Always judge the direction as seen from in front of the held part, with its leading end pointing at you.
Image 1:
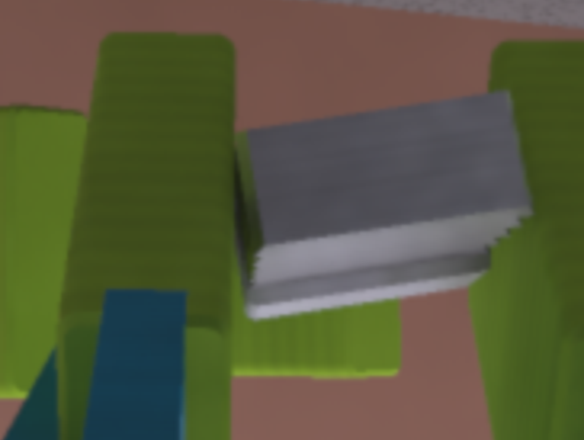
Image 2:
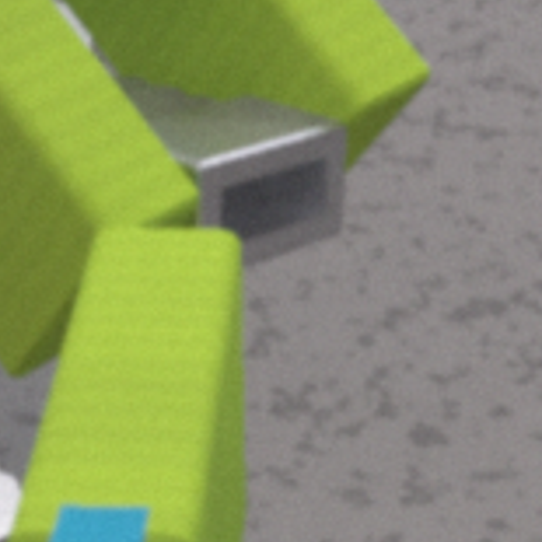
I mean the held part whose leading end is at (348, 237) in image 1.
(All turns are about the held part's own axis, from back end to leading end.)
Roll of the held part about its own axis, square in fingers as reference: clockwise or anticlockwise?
Clockwise
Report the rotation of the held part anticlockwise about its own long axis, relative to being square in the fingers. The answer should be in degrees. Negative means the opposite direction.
-10
